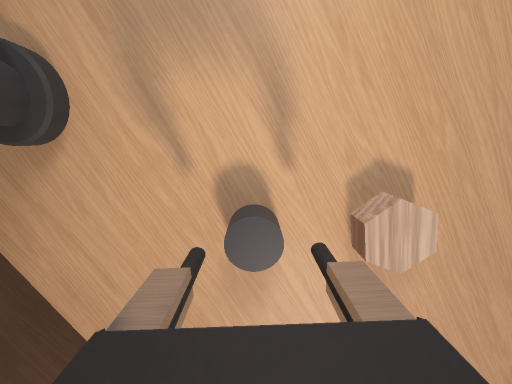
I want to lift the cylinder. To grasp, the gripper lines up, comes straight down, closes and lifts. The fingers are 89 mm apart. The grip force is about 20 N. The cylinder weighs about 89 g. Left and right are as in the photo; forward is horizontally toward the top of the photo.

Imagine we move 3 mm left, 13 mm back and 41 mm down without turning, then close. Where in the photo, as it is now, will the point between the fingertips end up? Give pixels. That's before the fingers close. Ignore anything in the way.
(254, 242)

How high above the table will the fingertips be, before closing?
15 mm

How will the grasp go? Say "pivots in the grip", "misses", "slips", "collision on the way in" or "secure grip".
secure grip
